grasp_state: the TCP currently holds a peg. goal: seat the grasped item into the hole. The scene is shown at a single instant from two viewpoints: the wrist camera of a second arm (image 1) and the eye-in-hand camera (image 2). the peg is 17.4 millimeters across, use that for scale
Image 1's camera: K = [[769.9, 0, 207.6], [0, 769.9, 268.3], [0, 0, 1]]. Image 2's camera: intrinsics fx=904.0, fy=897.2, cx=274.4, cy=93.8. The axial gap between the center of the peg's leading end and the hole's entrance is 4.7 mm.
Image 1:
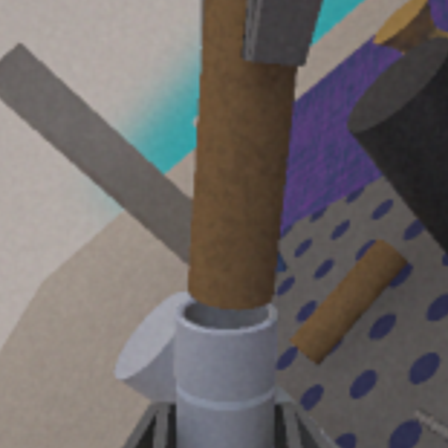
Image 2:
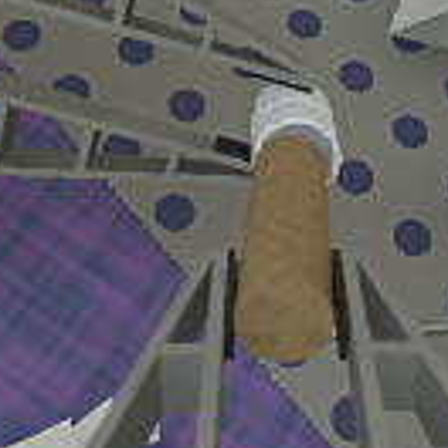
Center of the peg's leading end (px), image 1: (230, 291)
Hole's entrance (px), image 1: (226, 310)
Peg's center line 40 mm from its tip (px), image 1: (247, 89)
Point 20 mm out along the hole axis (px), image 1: (227, 216)
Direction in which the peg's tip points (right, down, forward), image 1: [-0.06, 0.93, 0.37]
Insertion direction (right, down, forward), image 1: [0.00, 0.94, 0.34]
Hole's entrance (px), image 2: (296, 160)
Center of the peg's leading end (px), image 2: (290, 168)
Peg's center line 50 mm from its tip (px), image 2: (285, 283)
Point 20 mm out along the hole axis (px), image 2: (300, 193)
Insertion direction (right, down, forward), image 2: [-0.01, -0.29, 0.96]
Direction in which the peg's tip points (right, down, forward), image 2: [0.04, -0.34, 0.94]
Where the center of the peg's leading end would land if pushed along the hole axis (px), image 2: (289, 161)
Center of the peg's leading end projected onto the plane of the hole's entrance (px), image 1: (230, 313)
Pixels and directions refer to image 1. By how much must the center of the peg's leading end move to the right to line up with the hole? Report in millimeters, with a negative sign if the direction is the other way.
-1
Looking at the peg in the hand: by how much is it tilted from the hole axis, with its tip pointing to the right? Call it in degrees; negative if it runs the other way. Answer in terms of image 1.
-4
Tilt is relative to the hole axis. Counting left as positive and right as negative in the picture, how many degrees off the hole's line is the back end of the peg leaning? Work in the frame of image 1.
-4°
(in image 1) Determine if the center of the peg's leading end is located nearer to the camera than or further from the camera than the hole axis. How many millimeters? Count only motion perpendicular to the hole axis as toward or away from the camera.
Nearer, 1 mm
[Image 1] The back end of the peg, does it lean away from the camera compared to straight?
No
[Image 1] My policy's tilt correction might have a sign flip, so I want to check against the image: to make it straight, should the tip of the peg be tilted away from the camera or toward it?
The tip should be tilted toward the camera.
